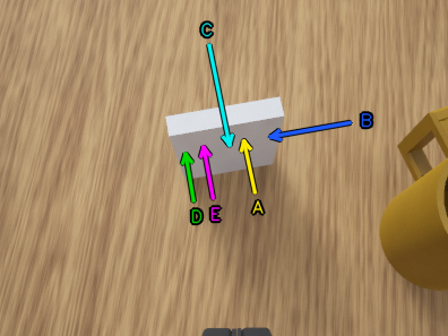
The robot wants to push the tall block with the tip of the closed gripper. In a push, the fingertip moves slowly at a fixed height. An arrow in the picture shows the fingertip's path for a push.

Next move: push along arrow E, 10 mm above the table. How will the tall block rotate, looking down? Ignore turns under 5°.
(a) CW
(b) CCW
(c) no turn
a
